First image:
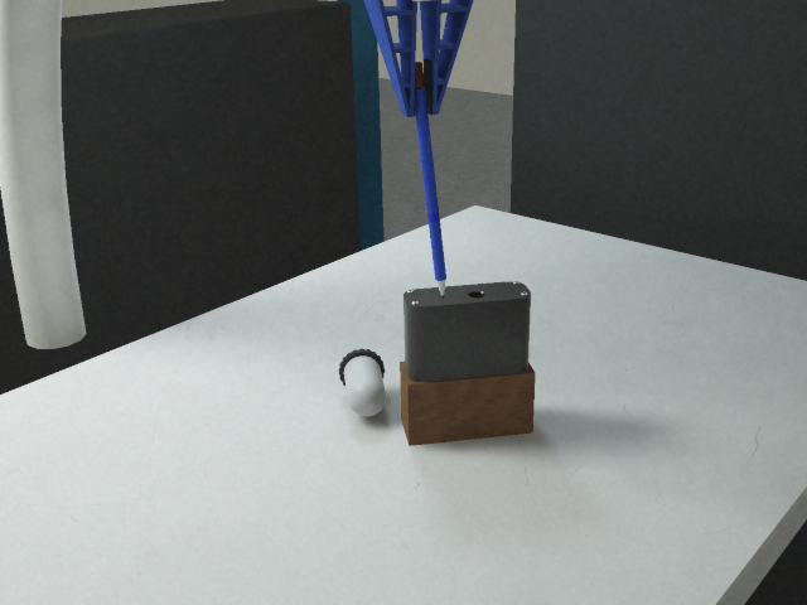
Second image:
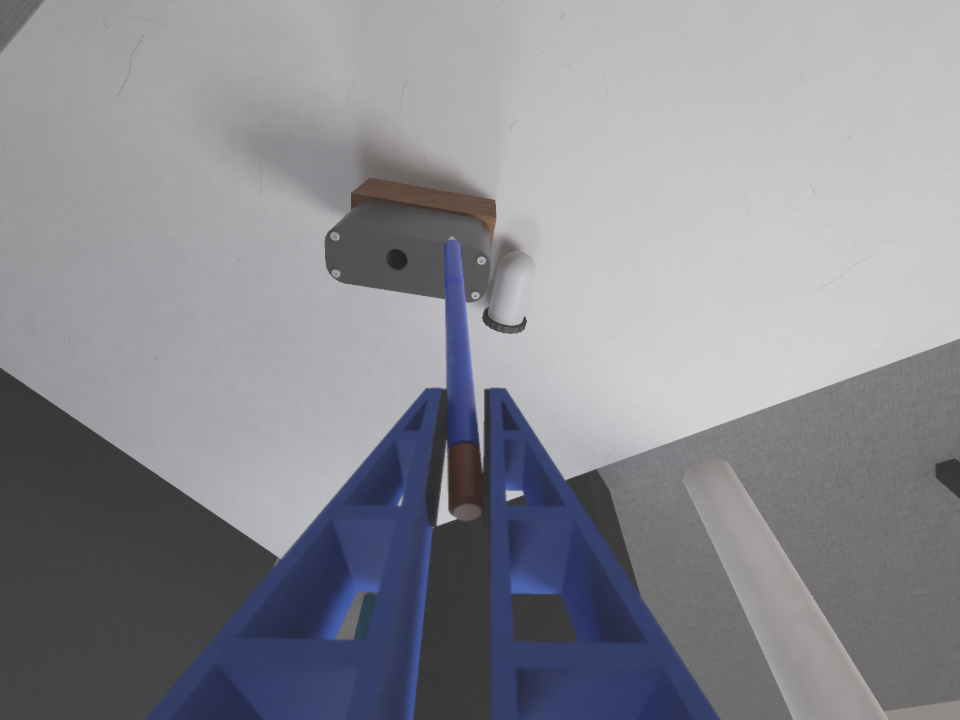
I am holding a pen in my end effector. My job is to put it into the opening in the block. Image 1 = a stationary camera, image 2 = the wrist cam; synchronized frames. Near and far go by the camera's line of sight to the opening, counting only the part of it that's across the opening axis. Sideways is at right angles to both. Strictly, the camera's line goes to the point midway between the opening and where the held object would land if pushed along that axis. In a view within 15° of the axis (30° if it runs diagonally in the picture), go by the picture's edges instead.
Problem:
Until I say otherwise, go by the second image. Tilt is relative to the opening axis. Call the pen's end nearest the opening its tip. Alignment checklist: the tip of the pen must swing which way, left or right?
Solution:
right

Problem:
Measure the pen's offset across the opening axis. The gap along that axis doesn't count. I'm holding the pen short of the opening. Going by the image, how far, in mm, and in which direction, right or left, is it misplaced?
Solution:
20.5 mm, right

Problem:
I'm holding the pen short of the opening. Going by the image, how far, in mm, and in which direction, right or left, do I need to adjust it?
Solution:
20.5 mm, left

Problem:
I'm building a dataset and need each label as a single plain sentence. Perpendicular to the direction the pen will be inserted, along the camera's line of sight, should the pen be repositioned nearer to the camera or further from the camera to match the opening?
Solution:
It should be repositioned further from the camera.

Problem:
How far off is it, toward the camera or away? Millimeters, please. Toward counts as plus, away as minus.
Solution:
+25.3 mm
